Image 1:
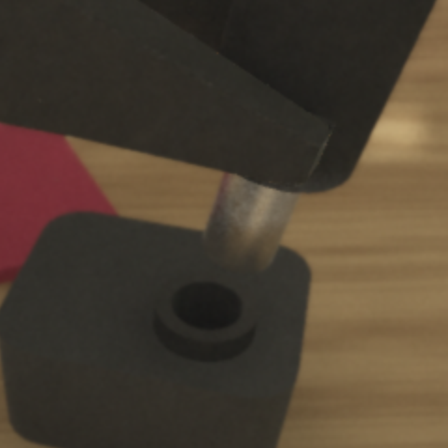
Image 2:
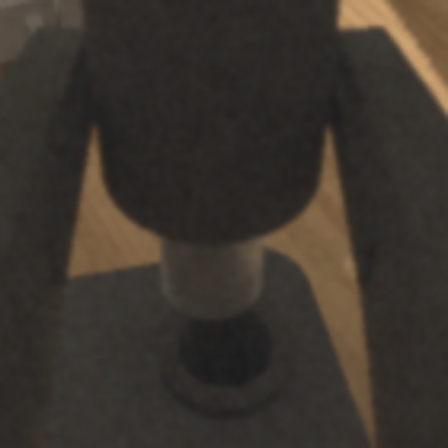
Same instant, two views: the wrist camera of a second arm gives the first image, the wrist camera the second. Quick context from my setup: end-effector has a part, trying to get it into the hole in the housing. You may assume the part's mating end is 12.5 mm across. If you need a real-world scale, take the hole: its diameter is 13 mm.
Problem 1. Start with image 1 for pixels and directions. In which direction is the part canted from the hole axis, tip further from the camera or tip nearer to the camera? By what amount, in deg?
further, 2°
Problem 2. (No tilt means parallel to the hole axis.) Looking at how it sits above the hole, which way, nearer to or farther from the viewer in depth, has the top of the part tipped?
Toward the viewer
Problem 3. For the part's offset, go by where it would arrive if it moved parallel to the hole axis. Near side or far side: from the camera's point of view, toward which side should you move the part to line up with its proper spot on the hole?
Near side
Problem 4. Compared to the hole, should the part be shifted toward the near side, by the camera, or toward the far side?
Toward the near side, 1.1 mm.
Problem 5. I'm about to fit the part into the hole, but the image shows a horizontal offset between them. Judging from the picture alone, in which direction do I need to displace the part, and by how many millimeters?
Left, 3.6 mm.
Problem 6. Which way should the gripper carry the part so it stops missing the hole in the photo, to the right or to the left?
It should carry it to the left.
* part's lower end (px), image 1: (237, 248)
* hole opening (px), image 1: (207, 304)
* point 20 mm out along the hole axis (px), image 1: (220, 212)
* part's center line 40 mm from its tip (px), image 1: (325, 14)
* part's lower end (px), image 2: (211, 282)
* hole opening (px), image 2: (226, 344)
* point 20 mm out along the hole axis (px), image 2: (230, 274)
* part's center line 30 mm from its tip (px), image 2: (211, 97)
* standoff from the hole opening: 12.5 mm
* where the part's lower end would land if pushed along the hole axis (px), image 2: (210, 324)
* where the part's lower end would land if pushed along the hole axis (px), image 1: (227, 304)
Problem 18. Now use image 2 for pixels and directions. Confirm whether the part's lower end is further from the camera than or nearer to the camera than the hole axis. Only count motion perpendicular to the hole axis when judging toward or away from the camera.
further
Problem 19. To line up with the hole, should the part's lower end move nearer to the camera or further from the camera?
nearer
